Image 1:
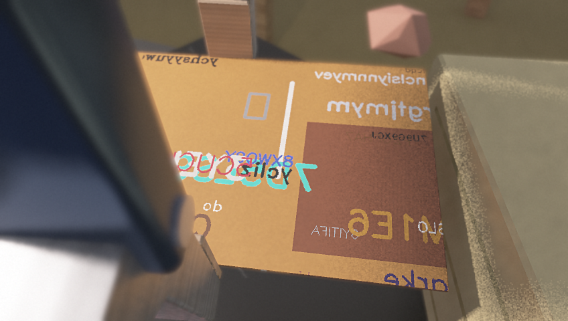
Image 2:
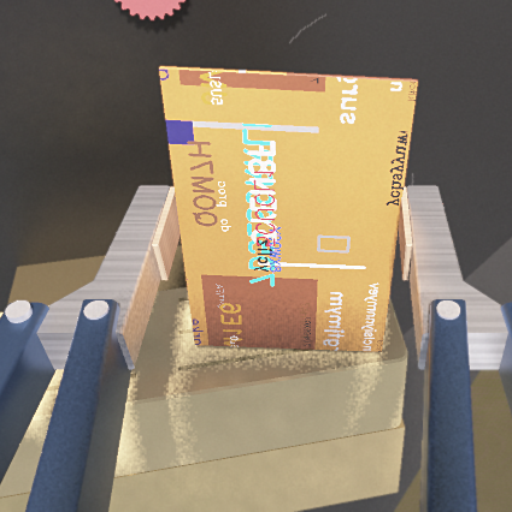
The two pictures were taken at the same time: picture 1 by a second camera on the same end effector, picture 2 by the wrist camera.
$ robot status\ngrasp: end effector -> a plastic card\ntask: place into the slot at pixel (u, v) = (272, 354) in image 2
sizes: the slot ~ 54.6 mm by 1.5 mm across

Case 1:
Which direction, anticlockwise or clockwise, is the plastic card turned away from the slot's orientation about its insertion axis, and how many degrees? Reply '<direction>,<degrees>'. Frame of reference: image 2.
clockwise,11
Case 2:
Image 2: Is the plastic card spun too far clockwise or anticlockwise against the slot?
clockwise
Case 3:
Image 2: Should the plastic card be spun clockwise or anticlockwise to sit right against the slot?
anticlockwise
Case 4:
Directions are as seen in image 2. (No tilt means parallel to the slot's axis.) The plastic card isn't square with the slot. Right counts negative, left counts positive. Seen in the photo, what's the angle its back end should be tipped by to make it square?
4°
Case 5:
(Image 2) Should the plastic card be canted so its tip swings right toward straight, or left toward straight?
Right
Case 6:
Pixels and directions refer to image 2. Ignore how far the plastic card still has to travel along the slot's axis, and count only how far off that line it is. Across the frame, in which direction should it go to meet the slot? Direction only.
left
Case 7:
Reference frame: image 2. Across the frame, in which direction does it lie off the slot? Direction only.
right
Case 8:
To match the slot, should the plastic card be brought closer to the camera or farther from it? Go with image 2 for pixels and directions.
Farther
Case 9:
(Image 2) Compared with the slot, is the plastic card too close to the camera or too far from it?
Too close
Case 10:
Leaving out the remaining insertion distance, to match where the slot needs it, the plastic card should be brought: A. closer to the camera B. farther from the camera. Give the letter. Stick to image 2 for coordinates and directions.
B
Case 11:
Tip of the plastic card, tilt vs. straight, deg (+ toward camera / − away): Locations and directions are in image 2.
3°
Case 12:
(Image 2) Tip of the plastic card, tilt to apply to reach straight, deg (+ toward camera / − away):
-3°
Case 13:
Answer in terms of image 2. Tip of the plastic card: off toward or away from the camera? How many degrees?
Toward, 3°
